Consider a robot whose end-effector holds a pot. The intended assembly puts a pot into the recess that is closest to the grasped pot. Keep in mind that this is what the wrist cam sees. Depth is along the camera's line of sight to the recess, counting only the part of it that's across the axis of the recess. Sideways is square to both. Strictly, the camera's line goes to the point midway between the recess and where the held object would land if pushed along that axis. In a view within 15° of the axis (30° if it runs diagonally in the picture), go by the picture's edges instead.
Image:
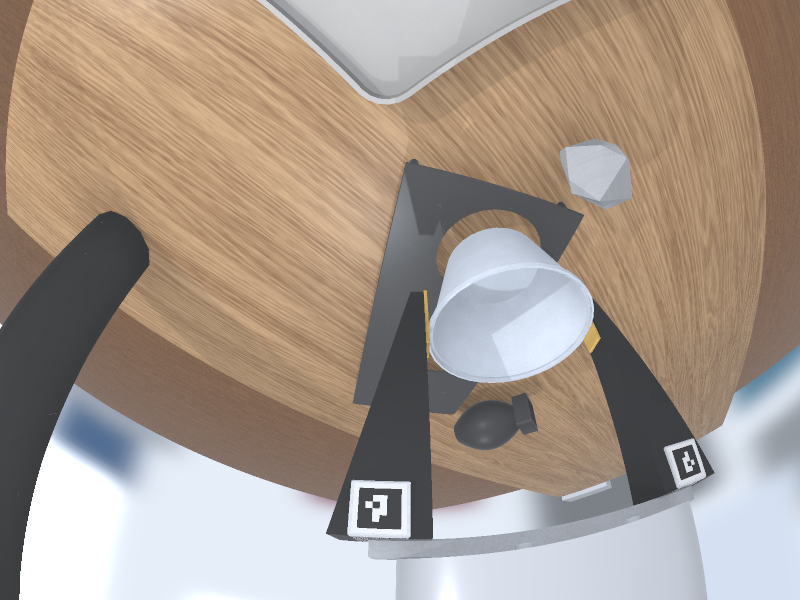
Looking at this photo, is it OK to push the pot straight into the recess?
Yes. It's lined up and straight, so slide it straight in.
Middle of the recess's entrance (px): [490, 257]
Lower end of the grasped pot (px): [493, 268]
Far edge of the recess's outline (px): [501, 294]
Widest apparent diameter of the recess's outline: 106 px
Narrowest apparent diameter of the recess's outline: 86 px
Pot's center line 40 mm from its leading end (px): [510, 323]
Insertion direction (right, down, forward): [0.01, -0.70, 0.71]
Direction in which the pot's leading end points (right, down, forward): [0.01, -0.70, 0.71]
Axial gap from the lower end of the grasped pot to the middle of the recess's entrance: 10.4 mm
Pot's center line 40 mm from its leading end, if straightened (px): [510, 323]
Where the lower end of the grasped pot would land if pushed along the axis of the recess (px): [490, 257]
